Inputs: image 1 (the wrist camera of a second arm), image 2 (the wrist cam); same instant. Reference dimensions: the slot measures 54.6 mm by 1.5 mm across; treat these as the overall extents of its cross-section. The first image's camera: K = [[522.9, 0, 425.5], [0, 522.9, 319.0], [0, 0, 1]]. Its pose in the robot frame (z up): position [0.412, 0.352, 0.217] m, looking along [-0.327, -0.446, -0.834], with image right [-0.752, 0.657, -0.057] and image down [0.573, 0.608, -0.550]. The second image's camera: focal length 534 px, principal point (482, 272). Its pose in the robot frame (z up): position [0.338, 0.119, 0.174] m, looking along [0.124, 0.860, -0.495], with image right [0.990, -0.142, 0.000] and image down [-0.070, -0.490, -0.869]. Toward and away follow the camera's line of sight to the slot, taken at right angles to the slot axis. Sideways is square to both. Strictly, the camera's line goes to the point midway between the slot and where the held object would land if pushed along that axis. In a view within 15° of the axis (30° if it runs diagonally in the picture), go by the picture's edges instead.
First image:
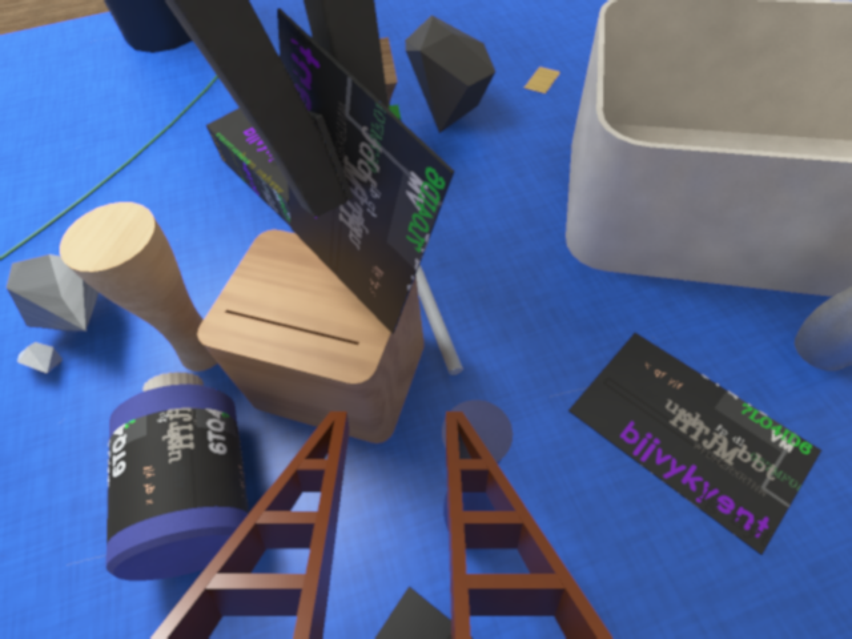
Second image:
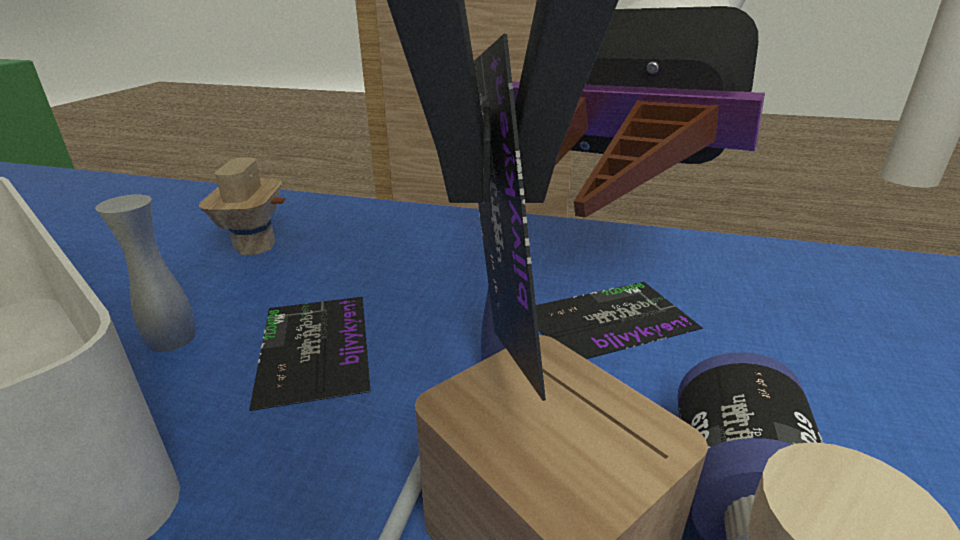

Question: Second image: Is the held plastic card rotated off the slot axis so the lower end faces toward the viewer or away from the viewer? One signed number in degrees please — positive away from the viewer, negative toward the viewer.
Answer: -14
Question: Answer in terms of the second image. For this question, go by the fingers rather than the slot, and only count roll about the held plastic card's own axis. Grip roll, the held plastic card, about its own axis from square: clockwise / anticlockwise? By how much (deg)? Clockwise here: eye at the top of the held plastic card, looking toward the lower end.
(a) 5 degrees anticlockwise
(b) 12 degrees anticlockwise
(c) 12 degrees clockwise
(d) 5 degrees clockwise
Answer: b
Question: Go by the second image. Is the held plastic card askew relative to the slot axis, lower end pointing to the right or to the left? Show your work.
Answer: Lower end at (516, 361)
50 mm back along its center line: (496, 194)
If it were straight, that would be at (522, 205)
The difference has a component of 31.6 px to the left
At about 3.76 px/mm, that's 31.6 / 3.76 = 8.4 mm
Its top leans asin(8.4 / 50) = 10° that way, so its lower end points to the right
Final answer: Right
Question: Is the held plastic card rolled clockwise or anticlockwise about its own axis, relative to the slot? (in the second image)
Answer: Clockwise
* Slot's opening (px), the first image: (290, 326)
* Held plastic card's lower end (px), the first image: (341, 280)
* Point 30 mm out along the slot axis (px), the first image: (264, 276)
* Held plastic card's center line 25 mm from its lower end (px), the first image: (345, 242)
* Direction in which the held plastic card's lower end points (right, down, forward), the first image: [-0.20, 0.40, 0.89]
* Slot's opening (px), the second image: (589, 403)
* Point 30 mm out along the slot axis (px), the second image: (600, 322)
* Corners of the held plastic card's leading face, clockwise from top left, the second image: (495, 333), (497, 333), (544, 398), (540, 399)
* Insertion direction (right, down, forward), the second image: [0.00, 0.87, 0.49]
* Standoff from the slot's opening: 14.0 mm
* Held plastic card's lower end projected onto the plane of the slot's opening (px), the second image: (514, 396)
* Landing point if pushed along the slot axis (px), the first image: (348, 302)
